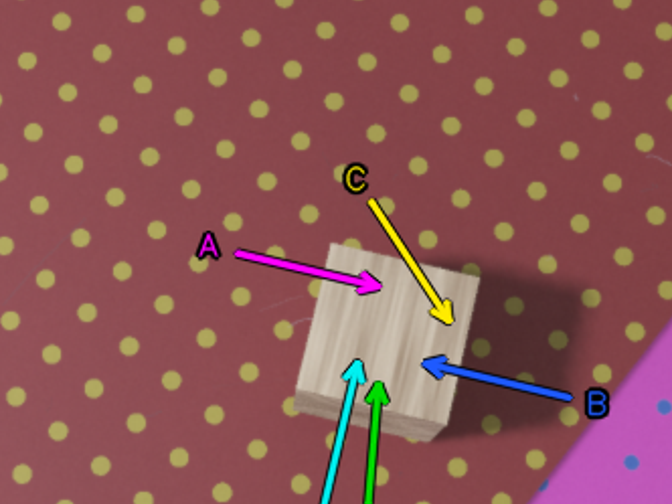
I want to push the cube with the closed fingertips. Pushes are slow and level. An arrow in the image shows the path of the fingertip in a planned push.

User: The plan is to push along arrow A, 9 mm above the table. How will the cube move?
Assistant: It slides, and turns clockwise by about 35° (seen from above).
